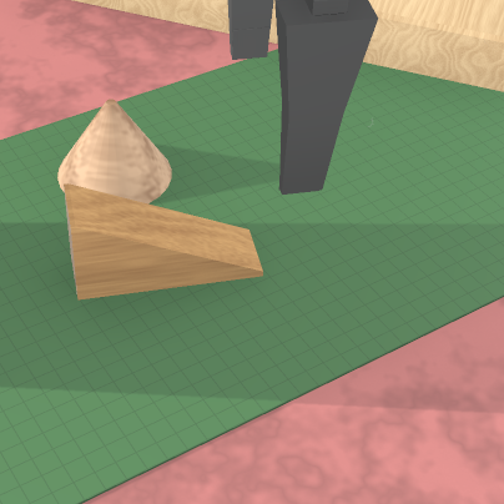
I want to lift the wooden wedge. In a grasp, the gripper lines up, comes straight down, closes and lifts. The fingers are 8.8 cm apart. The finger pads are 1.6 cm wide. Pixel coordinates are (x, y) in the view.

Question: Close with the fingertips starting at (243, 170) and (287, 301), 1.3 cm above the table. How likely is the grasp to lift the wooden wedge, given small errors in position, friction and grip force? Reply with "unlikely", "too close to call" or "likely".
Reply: unlikely
